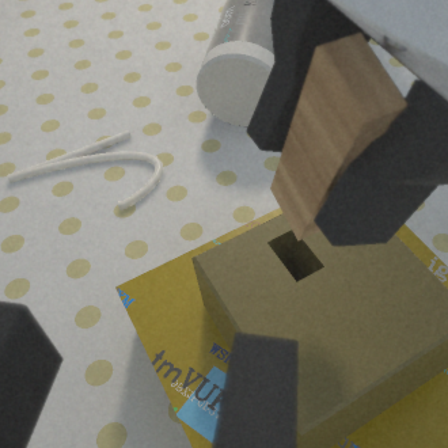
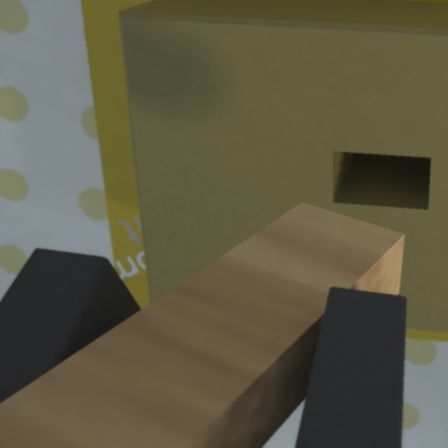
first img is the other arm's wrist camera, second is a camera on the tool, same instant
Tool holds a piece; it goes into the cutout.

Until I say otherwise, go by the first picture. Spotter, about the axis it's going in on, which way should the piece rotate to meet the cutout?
Counterclockwise
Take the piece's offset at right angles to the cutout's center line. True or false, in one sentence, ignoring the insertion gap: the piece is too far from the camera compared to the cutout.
False, it is not too far from the camera.
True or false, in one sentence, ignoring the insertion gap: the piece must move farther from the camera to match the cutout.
True, it must move farther from the camera.
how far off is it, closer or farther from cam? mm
closer, 1.1 mm
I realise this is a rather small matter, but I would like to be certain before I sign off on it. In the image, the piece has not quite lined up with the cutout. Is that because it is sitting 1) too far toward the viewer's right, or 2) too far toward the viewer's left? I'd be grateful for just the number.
1
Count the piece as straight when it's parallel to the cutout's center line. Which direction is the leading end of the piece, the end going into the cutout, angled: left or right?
left
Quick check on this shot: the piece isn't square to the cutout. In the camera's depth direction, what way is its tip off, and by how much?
Away from the camera, 17°
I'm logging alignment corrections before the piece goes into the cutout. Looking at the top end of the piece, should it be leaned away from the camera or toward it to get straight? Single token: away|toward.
away
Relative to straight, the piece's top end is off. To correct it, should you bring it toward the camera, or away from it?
away
